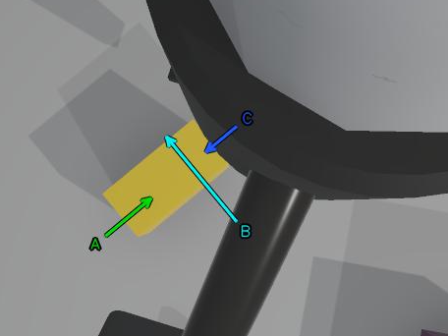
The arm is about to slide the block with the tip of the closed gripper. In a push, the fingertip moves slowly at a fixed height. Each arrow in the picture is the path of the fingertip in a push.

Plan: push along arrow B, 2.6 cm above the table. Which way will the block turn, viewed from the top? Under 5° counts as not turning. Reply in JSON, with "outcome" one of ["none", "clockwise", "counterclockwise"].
{"outcome": "counterclockwise"}
